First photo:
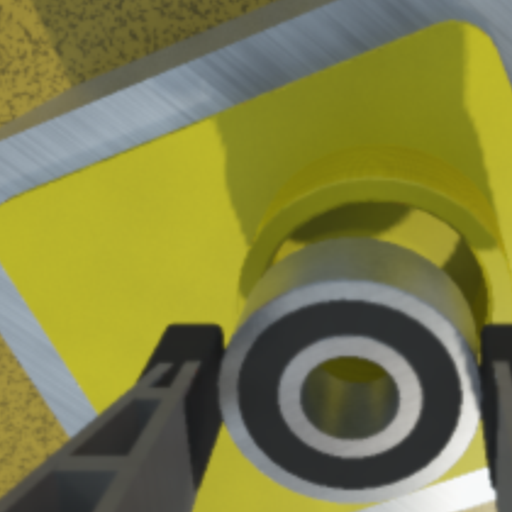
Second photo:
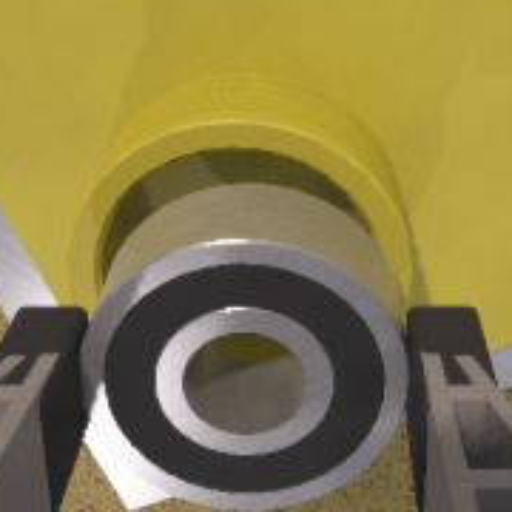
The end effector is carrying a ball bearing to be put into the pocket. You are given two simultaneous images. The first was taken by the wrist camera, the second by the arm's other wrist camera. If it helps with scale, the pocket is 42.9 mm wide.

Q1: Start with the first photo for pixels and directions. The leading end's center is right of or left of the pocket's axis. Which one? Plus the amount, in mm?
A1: 2.6 mm left

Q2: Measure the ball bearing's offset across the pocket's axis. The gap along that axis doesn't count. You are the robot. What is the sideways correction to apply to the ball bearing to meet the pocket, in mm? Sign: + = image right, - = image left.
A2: +2.6 mm

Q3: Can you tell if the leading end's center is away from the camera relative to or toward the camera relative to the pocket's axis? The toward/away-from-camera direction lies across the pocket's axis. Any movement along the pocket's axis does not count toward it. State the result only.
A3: away

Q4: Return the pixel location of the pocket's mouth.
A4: (376, 307)

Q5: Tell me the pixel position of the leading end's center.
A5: (357, 345)

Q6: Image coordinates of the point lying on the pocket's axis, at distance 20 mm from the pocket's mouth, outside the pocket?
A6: (369, 373)

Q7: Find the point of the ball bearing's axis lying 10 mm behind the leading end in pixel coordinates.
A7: (352, 381)

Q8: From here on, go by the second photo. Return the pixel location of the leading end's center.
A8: (252, 315)

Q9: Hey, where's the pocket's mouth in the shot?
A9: (239, 278)

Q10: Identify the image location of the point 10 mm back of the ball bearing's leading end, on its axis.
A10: (247, 361)

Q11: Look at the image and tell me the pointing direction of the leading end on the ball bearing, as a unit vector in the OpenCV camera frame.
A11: [-0.01, -0.34, 0.94]

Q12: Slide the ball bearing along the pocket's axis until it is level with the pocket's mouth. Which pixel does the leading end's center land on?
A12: (257, 273)

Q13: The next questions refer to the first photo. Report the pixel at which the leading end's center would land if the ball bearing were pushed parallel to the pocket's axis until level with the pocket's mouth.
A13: (361, 312)
